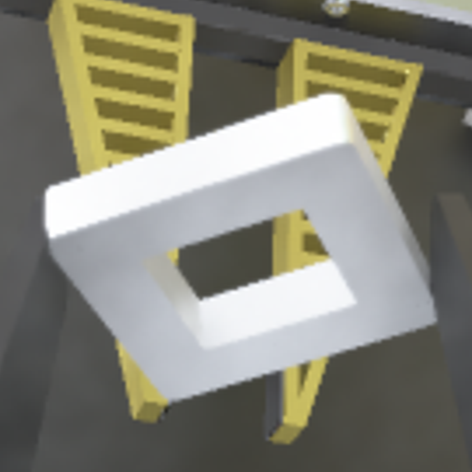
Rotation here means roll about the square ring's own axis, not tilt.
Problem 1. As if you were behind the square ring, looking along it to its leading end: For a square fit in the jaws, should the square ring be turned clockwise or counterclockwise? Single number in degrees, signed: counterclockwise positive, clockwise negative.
-20
